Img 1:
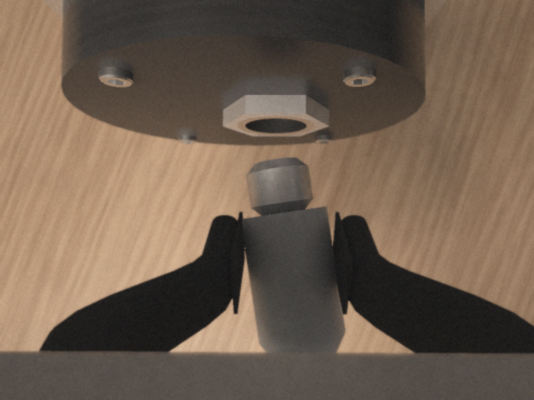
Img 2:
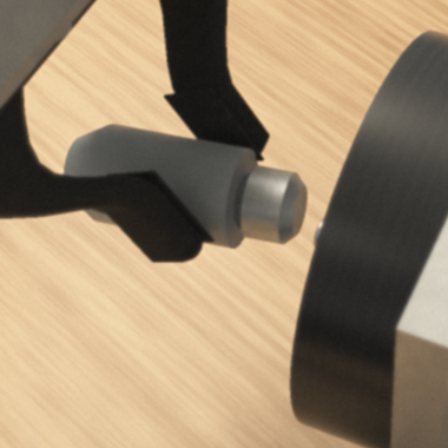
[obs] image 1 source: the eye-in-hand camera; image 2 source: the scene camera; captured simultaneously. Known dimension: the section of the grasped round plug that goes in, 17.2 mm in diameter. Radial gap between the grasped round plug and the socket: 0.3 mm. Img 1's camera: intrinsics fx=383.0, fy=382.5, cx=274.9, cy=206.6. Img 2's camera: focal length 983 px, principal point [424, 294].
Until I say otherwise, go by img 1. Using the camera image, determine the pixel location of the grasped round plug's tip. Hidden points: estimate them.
[275, 161]
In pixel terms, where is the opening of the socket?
[275, 126]
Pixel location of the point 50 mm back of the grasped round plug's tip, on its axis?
[303, 344]
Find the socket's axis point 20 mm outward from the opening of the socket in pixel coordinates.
[275, 195]
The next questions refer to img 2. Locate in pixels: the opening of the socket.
[345, 241]
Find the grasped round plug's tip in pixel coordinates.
[300, 210]
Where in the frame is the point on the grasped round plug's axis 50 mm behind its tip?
[96, 171]
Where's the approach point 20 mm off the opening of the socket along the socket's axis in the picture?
[268, 214]
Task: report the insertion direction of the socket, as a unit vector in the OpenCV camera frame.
[0.93, 0.33, -0.15]
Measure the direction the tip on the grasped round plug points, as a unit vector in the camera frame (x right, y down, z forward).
[0.98, 0.20, -0.09]
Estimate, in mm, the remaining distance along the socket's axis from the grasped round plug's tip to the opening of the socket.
11.3 mm
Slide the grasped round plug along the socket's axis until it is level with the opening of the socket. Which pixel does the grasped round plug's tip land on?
[345, 226]
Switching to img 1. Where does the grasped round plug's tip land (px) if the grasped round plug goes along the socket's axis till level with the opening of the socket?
[275, 120]
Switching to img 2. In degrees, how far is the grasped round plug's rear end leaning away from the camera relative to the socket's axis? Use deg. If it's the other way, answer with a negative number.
-3.8
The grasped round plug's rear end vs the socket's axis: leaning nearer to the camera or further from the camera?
nearer
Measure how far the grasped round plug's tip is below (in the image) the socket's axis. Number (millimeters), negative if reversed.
-3.3
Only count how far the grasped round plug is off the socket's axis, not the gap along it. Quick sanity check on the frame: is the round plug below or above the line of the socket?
Above
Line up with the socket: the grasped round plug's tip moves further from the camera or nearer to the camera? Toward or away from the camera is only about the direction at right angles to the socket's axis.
further
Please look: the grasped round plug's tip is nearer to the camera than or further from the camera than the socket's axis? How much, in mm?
nearer, 5.1 mm
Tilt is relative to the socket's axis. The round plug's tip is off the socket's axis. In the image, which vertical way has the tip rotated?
Up
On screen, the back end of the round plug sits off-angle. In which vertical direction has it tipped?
Down
